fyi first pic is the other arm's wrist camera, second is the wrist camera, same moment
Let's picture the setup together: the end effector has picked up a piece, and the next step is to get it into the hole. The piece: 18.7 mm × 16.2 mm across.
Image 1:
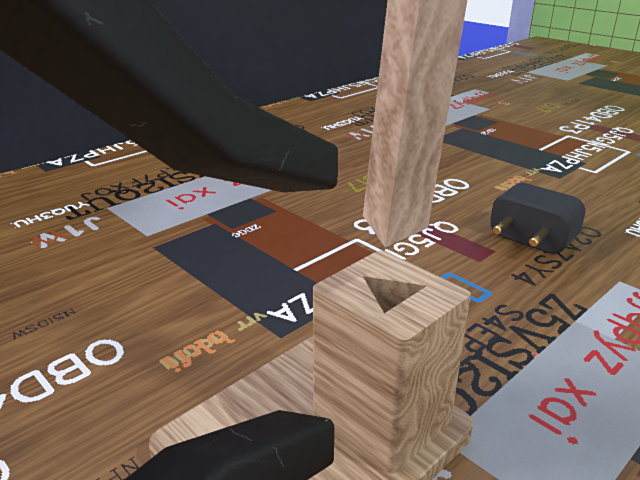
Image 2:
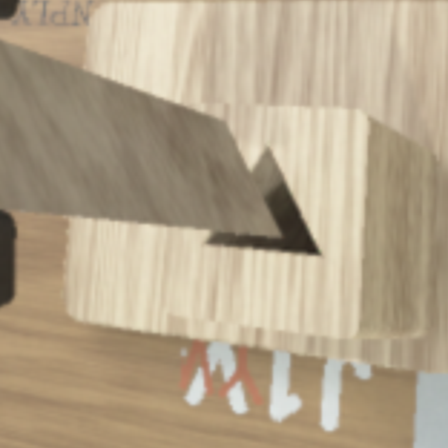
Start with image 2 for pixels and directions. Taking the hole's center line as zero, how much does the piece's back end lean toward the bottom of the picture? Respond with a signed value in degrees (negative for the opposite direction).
1
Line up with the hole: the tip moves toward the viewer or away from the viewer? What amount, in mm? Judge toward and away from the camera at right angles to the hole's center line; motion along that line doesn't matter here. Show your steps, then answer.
Image 2: tip at (222, 194), hole at (263, 214)
Image 1: tip at (391, 232), hole at (391, 290)
Let g be the gap along the axis, d the offset away from image 2's camera, and s the offset downward in image 2
s ≈ -1.4 mm
In image 2 it looks 6.3 mm out along the axis: 0.33 g + 0.94 d + 0.01 s = 6.3
In image 1 it looks 15.9 mm out along the axis: 0.83 g - 0.39 d - 0.4 s = 15.9
Solving: g = 18.6 mm, d = 0.2 mm
Answer: Toward, 0.2 mm
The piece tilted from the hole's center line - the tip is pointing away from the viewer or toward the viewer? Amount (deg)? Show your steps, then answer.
If it were straight, the piece would be seen about 21° from end-on
It's seen about 17° from end-on
Its back end leans 21 - 17 = 4° toward the viewer, so its tip points away from the viewer
Answer: Away, 4°
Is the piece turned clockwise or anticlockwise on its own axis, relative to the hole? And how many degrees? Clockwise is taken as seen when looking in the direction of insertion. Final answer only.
0°
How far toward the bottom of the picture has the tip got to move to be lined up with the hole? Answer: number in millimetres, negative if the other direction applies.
1.4
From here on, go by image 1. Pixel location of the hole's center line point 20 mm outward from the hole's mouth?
(395, 229)
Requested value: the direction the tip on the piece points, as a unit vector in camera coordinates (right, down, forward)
[-0.07, 0.88, 0.47]
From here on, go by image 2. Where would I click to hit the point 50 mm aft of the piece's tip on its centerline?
(88, 169)
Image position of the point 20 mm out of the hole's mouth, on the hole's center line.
(218, 203)
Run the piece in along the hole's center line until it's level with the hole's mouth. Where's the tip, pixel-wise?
(264, 205)
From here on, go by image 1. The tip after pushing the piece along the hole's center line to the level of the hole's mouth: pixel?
(387, 288)
